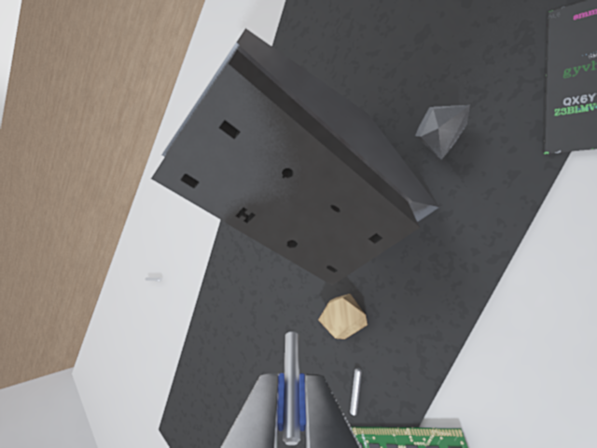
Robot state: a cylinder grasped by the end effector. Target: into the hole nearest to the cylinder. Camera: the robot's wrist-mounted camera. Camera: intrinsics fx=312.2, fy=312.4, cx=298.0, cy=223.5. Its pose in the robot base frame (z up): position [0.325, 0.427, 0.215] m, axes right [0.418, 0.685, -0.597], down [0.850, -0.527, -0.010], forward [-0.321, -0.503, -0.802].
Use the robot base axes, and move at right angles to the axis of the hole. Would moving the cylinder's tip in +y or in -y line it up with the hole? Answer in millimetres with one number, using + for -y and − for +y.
-1.4
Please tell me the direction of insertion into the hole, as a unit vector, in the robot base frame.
[-0.80, -0.04, -0.59]
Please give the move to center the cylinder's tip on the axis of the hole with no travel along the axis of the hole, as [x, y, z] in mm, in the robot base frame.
[-1.2, 1.4, 1.5]
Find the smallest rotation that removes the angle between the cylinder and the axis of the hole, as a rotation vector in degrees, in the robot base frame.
[0, 0, 0]
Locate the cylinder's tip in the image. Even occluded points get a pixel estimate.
(292, 333)
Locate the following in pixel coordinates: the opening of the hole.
(292, 244)
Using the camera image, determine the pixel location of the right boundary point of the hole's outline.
(297, 244)
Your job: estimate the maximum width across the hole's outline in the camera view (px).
11 px
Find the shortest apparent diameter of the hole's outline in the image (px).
8 px
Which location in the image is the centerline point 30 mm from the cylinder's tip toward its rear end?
(291, 426)
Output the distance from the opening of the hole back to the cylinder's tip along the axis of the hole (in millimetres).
44.5 mm
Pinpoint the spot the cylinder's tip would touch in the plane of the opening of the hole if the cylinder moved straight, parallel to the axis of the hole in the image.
(292, 247)
